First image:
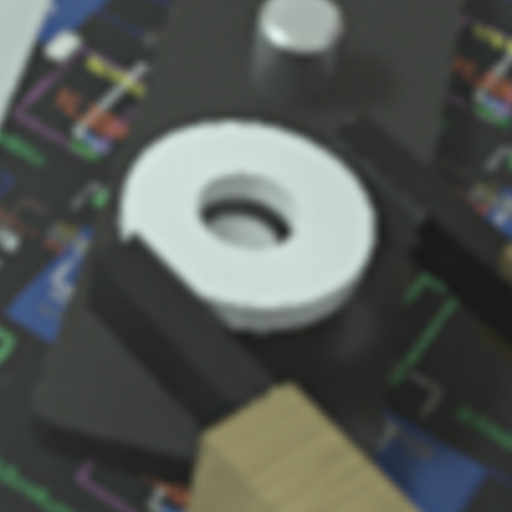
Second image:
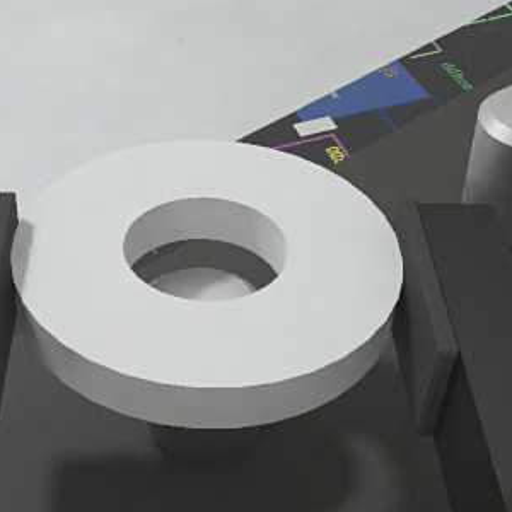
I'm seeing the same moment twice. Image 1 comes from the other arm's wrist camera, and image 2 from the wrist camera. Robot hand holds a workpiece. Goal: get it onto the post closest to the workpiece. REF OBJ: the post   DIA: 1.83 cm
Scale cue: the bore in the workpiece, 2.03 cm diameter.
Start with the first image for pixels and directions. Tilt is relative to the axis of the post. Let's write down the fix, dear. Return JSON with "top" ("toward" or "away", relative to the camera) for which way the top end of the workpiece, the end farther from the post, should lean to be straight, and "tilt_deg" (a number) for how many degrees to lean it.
{"top": "toward", "tilt_deg": 5}
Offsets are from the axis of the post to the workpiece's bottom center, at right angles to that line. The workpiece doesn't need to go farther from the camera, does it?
No, it doesn't.
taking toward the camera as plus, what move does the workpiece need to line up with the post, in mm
+1 mm
